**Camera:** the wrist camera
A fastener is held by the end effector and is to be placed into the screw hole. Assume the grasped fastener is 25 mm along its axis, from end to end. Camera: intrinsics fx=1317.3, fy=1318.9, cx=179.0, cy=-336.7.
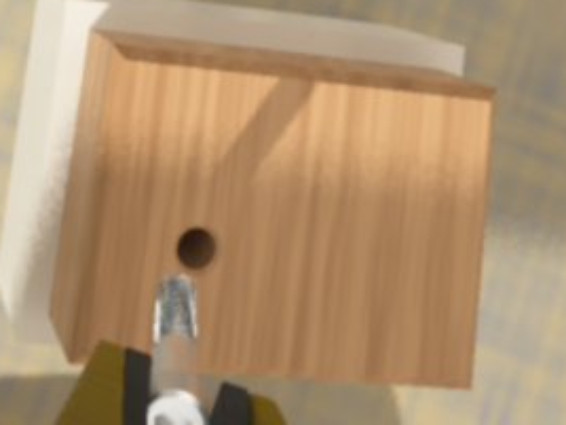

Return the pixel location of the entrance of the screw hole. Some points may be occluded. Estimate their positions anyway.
[197, 250]

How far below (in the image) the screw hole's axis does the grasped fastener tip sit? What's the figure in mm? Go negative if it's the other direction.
1.4

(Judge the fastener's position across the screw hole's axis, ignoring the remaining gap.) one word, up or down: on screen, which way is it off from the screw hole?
down

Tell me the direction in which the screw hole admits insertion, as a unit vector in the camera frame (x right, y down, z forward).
[-0.23, 0.16, 0.96]

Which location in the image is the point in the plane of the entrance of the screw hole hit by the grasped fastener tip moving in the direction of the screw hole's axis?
[157, 266]

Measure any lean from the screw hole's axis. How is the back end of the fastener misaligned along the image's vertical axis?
Tilted down

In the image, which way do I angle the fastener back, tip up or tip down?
Tip down

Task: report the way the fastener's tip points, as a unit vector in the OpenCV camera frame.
[0.01, 0.02, 1.00]

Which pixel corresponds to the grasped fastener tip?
[176, 292]

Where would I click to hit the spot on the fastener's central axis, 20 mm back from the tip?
[172, 397]

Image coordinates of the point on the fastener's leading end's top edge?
[176, 272]

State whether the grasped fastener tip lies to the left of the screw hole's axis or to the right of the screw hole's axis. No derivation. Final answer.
Left

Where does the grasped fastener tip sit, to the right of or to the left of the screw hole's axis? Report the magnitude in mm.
Left, 4.5 mm

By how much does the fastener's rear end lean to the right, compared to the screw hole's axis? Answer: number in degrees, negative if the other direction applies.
-14

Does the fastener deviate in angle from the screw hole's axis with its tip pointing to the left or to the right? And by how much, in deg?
Right, 14°

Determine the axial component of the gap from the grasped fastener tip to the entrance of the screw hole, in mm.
9.4 mm
